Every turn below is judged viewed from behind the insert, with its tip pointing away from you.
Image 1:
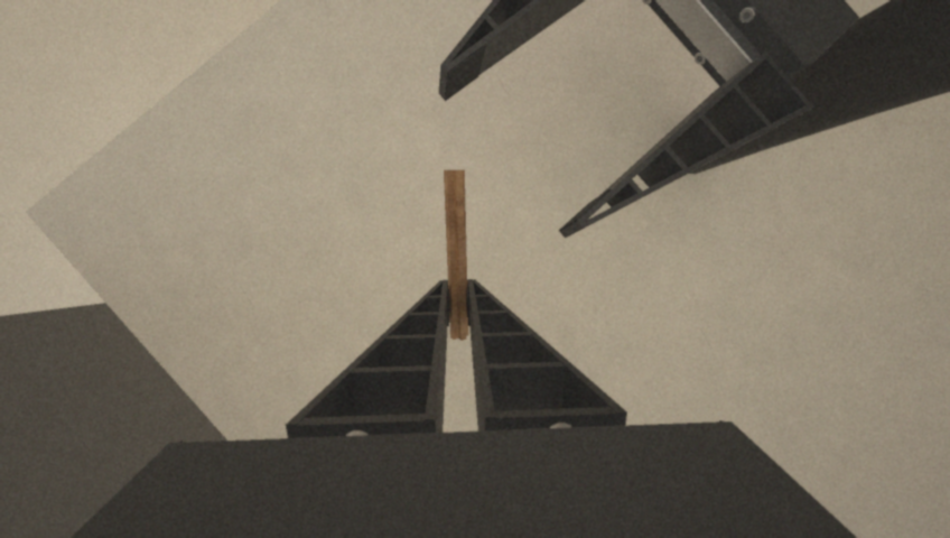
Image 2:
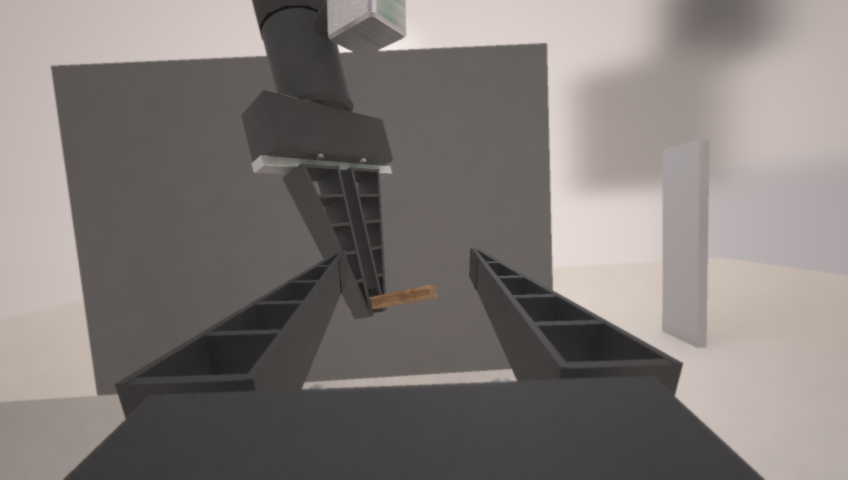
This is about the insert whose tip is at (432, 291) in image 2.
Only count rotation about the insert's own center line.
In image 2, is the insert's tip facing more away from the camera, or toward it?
toward
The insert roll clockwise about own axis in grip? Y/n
yes
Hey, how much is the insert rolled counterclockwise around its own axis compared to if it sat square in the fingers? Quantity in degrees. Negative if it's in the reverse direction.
-30
